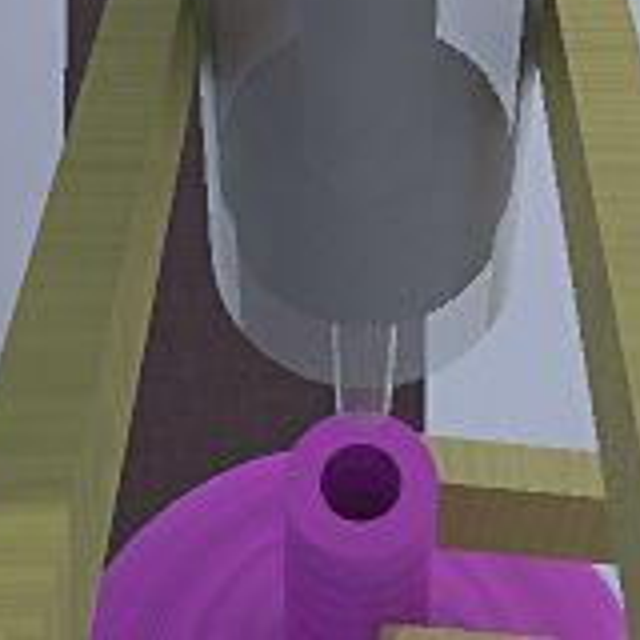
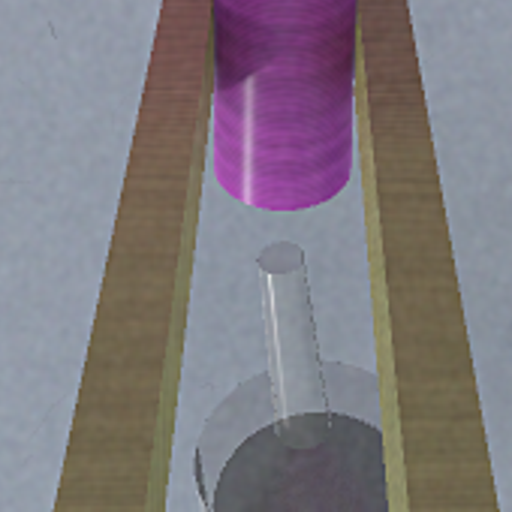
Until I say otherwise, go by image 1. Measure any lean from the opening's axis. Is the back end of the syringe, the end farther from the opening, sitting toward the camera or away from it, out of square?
Toward the camera
